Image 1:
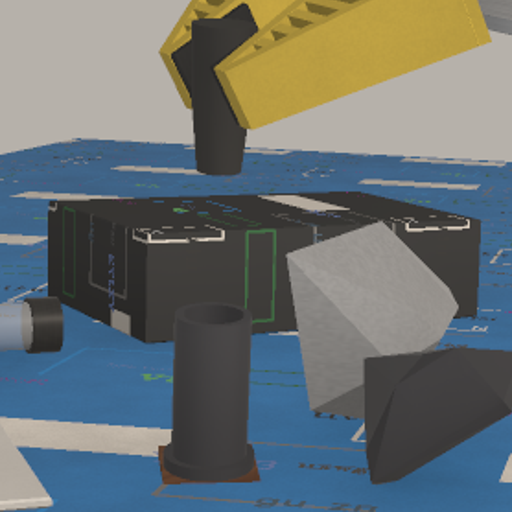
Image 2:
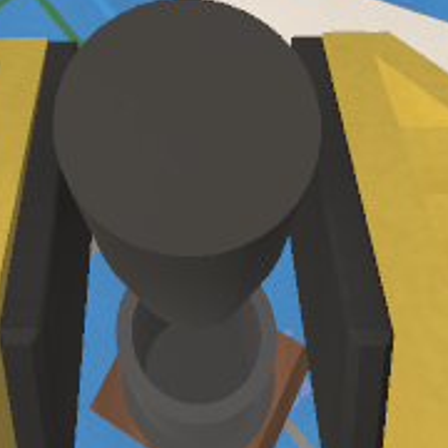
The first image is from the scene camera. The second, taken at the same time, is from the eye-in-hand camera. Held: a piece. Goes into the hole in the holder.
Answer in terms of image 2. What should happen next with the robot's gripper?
It's lined up and straight, so slide it straight in.
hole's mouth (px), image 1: (213, 314)
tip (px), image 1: (218, 170)
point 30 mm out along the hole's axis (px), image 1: (217, 199)
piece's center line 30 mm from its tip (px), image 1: (223, 50)
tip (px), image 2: (192, 261)
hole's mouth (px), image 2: (195, 331)
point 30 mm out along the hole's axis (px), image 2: (194, 278)
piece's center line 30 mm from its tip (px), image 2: (187, 153)
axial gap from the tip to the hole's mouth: 37.4 mm
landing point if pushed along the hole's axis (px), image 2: (194, 332)
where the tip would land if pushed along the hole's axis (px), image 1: (214, 314)
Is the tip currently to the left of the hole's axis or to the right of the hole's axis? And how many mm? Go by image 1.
right, 0.1 mm
